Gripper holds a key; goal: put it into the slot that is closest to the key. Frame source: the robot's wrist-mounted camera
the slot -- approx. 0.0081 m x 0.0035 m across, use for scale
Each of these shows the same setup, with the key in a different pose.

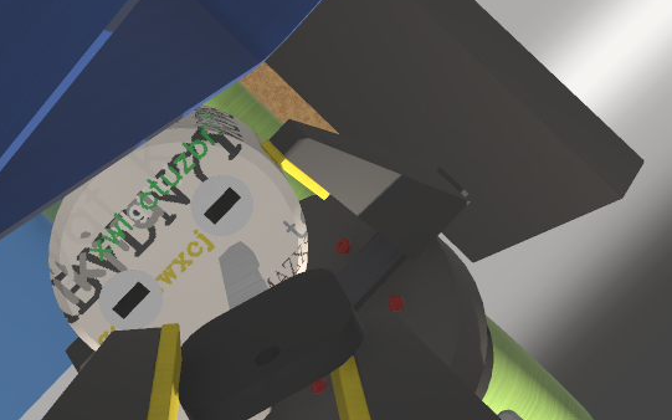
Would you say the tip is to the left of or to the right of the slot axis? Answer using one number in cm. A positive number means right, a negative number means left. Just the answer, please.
0.10

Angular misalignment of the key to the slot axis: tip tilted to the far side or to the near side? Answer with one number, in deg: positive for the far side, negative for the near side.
1

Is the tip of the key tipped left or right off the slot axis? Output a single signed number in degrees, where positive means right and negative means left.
-1

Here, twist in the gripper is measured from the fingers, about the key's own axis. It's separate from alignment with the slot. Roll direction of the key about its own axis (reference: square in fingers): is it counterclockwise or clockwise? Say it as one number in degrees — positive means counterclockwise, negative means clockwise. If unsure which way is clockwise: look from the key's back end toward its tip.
23

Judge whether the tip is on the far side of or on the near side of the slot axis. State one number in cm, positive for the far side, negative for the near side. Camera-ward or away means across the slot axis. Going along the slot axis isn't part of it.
0.18

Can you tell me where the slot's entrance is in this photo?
(222, 205)

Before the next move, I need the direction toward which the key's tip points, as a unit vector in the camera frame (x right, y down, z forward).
[-0.17, -0.09, 0.98]

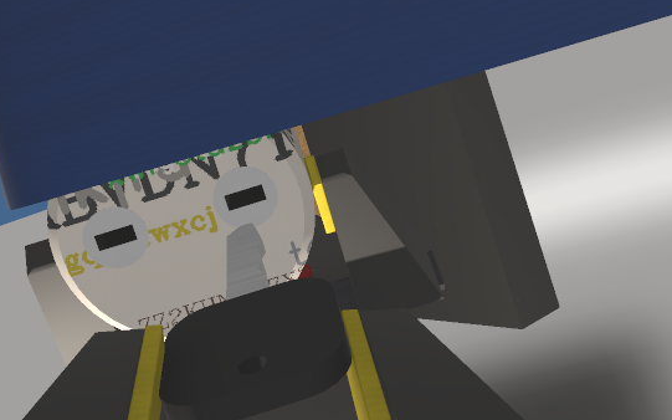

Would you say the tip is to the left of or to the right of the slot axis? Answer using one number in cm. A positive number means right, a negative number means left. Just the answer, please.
0.02

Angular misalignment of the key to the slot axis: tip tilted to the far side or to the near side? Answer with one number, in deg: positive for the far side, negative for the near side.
0

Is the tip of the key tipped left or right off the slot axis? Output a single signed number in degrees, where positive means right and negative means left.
0

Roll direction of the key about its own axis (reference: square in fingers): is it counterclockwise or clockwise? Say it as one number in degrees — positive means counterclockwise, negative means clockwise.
14

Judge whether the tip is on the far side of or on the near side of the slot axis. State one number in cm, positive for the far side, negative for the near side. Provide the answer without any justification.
0.01

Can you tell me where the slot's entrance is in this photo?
(245, 197)

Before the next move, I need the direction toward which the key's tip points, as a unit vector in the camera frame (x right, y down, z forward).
[-0.09, -0.19, 0.98]

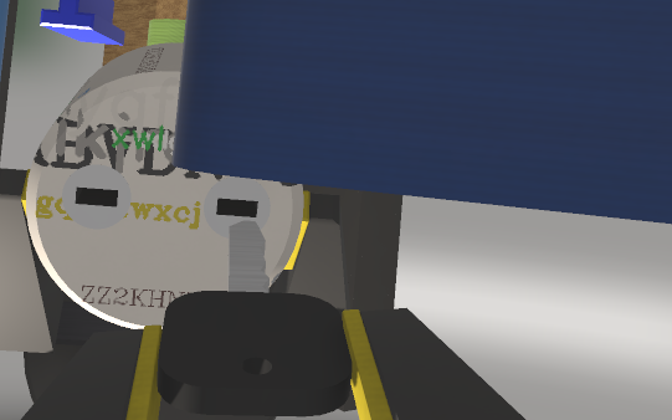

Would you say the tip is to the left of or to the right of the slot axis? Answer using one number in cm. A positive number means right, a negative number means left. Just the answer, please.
0.21

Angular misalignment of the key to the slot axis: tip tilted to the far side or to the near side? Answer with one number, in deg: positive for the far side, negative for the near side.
-1

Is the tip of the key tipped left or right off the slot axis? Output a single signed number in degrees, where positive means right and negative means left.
0

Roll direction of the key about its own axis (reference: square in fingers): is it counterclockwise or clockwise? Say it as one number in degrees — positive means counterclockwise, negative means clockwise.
-7

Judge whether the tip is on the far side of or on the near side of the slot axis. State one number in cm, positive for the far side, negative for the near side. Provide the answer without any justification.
-0.08

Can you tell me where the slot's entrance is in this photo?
(237, 207)

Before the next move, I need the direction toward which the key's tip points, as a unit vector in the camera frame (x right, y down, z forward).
[-0.09, -0.20, 0.98]

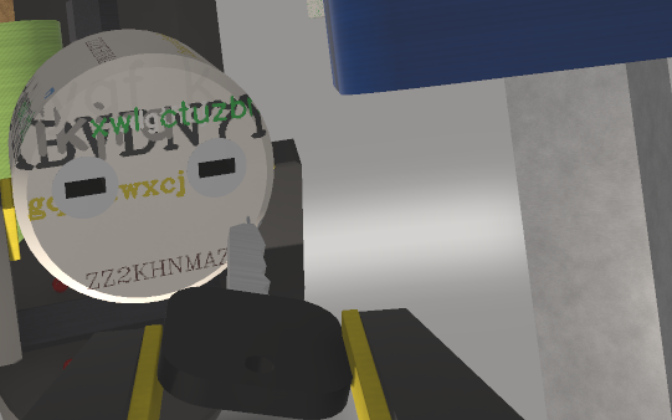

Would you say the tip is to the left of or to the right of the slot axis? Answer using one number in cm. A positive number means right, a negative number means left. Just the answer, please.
-0.14

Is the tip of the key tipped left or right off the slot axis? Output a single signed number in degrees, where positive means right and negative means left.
15

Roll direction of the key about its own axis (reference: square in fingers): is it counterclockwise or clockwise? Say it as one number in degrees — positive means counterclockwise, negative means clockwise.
-13

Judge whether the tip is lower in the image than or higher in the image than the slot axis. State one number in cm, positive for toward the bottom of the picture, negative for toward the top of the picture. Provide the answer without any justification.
0.34

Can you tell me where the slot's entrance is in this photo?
(217, 167)

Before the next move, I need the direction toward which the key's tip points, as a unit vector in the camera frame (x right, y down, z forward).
[-0.09, -0.19, 0.98]

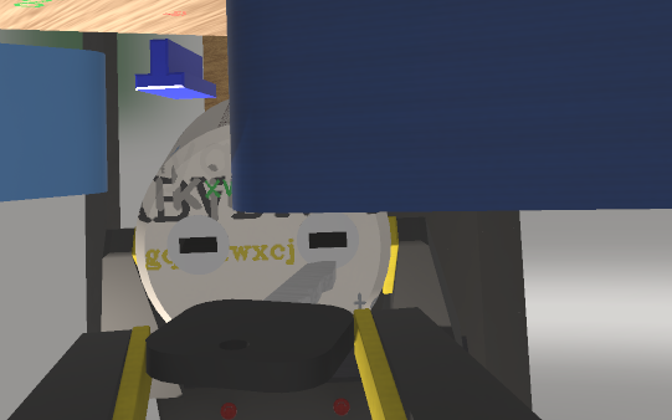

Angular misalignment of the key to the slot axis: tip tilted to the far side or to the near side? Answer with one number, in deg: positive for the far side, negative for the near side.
9

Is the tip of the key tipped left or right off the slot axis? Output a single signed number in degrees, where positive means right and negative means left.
16

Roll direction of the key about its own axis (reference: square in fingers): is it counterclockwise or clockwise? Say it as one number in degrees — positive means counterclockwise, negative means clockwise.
-2

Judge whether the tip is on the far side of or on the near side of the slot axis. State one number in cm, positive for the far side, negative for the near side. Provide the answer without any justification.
-0.33

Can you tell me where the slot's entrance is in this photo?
(327, 239)

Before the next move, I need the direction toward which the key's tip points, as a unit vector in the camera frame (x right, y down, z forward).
[0.28, 0.00, 0.96]

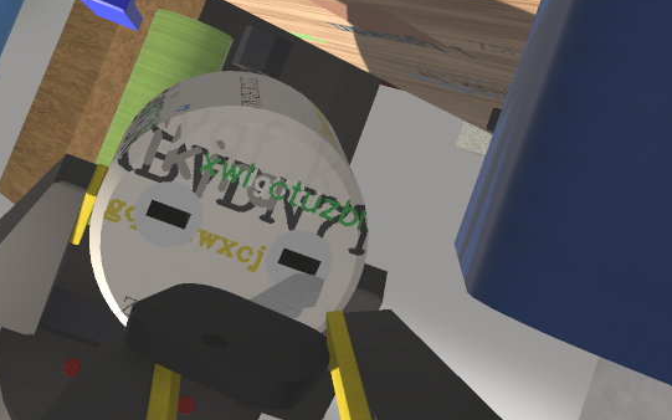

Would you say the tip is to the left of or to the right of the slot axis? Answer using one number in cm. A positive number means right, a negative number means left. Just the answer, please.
0.25

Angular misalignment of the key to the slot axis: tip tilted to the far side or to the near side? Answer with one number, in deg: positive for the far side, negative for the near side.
19

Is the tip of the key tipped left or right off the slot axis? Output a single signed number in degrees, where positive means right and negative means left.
19

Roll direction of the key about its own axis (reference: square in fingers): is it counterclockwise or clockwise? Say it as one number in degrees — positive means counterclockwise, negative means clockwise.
-22

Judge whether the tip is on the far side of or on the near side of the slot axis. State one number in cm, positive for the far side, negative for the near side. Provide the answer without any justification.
-0.05

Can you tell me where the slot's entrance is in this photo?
(299, 262)

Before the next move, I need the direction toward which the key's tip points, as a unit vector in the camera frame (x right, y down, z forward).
[0.29, 0.07, 0.96]
